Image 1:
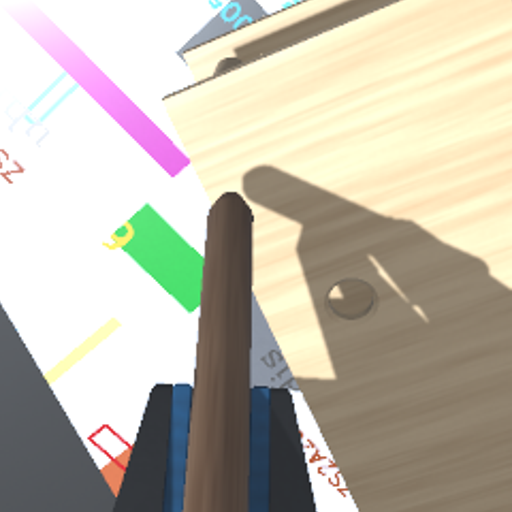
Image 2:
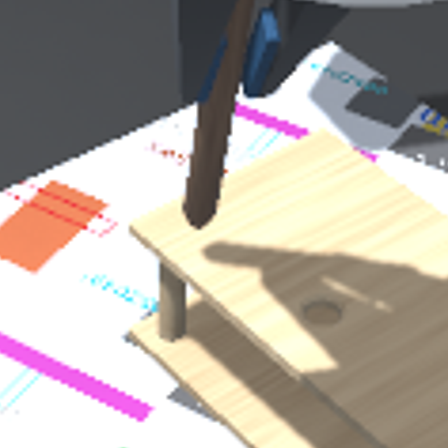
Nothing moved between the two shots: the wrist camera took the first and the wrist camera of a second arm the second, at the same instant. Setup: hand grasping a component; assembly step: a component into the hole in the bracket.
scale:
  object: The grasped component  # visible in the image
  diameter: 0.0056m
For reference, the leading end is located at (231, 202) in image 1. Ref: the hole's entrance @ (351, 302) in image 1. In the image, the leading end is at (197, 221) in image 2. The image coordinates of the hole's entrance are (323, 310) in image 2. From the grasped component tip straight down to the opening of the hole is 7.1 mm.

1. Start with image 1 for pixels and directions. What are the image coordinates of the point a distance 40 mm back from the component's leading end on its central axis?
(219, 445)
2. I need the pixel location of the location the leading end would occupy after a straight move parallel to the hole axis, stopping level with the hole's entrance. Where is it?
(234, 181)
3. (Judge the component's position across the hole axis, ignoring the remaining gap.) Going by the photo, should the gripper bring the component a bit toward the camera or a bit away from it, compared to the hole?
A bit away from the camera, 17.4 mm.
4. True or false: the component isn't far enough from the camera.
True
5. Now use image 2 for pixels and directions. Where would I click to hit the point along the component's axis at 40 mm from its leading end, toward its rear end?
(226, 47)
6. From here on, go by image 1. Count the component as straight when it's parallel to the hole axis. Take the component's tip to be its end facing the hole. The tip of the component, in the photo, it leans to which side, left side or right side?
left
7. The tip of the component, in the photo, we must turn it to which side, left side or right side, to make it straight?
right
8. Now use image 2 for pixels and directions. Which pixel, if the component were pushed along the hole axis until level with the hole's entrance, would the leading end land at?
(196, 254)
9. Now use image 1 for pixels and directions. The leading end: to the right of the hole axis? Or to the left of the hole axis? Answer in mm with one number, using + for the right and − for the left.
-15.8
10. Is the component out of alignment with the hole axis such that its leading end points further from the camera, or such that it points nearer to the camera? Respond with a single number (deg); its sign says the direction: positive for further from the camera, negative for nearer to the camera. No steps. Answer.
-12
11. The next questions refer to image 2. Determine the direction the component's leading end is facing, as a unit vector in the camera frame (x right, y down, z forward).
[-0.09, 0.67, 0.74]
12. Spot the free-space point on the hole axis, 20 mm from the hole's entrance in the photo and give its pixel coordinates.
(331, 213)
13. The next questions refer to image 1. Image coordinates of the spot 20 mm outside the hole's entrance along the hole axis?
(359, 381)
